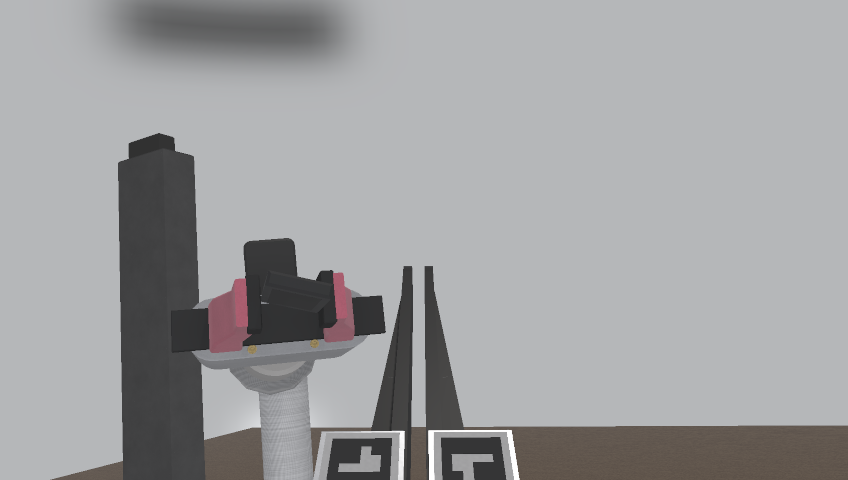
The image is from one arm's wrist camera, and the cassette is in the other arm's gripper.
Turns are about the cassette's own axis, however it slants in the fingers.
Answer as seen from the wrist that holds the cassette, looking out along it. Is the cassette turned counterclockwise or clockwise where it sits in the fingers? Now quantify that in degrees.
Counterclockwise, 16°

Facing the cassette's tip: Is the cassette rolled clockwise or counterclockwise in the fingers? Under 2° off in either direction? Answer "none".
Clockwise
